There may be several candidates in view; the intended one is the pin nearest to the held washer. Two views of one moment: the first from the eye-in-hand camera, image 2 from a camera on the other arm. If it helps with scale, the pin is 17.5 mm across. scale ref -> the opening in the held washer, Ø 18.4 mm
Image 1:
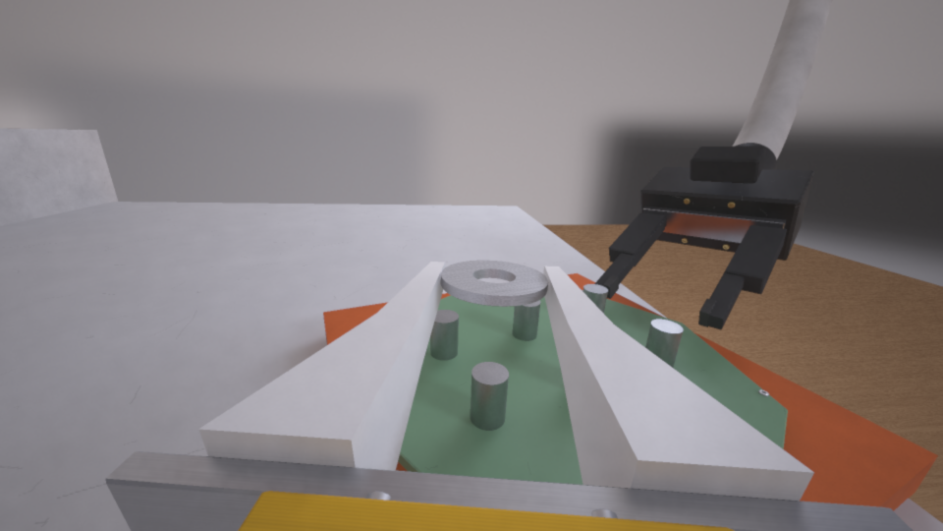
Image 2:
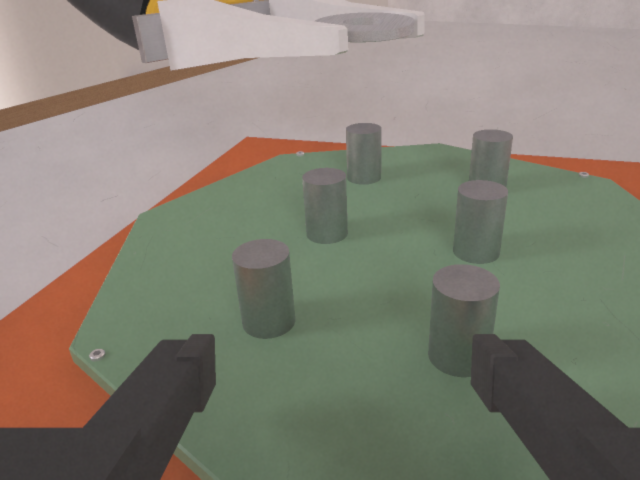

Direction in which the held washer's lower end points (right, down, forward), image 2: [0.04, 0.85, 0.53]
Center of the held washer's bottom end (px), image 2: [363, 31]
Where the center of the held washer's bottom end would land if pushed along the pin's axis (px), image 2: [364, 127]
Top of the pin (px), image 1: [490, 372]
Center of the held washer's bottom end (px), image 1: [493, 285]
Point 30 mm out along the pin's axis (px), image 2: [362, 65]
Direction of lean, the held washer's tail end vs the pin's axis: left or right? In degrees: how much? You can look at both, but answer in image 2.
Right, 1°
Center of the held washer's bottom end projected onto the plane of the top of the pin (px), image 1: [488, 372]
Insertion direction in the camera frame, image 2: [0.05, 0.87, 0.49]
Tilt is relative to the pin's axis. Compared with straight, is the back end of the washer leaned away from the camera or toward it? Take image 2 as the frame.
Toward the camera
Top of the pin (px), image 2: [363, 128]
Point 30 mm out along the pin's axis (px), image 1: [493, 316]
